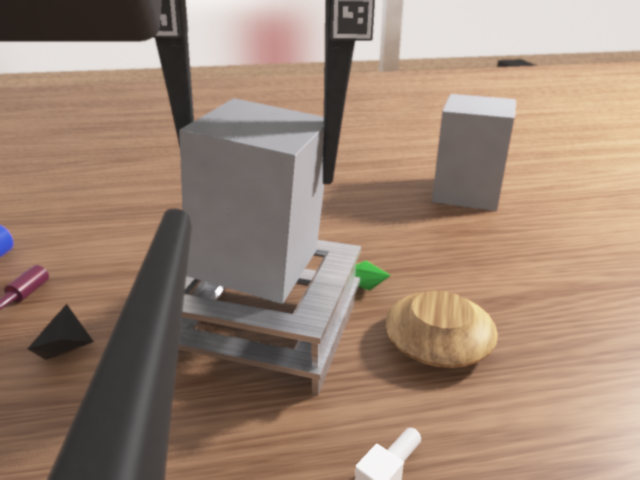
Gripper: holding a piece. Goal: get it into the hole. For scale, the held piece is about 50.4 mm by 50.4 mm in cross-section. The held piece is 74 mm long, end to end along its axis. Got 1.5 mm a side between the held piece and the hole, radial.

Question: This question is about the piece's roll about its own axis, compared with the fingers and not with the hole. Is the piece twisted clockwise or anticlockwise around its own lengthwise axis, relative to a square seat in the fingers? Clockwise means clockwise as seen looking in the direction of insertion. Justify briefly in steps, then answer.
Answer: Across its lower end, its midline runs from (209, 250) to (300, 275)
Square in the fingers, that would run from (203, 260) to (303, 264)
So it's rolled about 23° clockwise
Final answer: Clockwise
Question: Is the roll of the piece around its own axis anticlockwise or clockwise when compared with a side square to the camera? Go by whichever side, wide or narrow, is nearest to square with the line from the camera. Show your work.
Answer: Across its lower end, its midline runs from (209, 250) to (300, 275)
Square to the camera, that would run from (204, 260) to (303, 264)
So it's rolled about 22° clockwise
Final answer: Clockwise
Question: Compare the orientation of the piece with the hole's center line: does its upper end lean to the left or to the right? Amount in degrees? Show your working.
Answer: Lower end at (254, 262)
50 mm back along its center line: (258, 173)
If it were straight, that would be at (247, 171)
The difference has a component of 10.8 px to the right
At about 2.18 px/mm, that's 10.8 / 2.18 = 5.0 mm
Its upper end leans asin(5.0 / 50) = 6° that way, so its lower end points to the left
Final answer: Right, 6°
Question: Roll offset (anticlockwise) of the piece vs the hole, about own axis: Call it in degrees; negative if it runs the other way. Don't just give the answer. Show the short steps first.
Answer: Across its lower end, its midline runs from (209, 250) to (300, 275)
Matched to the hole, that would run from (209, 250) to (301, 274)
So it's rolled about 1° clockwise
Final answer: -1
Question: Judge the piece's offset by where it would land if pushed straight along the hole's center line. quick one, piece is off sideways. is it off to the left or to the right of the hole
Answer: to the left
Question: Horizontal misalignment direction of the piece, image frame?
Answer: left
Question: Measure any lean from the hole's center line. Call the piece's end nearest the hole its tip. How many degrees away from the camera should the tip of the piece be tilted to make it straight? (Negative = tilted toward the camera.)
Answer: -3°
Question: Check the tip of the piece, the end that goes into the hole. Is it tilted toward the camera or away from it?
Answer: Away from it
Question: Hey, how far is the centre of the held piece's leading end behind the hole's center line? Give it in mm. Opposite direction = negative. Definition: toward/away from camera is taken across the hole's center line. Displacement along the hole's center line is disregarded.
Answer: 3.7
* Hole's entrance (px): (259, 271)
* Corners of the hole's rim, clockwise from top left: (233, 238), (325, 252), (292, 311), (186, 291)
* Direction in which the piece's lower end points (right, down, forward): [-0.10, 0.85, 0.52]
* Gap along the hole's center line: 2.9 mm
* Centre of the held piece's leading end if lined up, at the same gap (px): (259, 266)
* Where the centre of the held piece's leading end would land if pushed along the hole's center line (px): (254, 267)
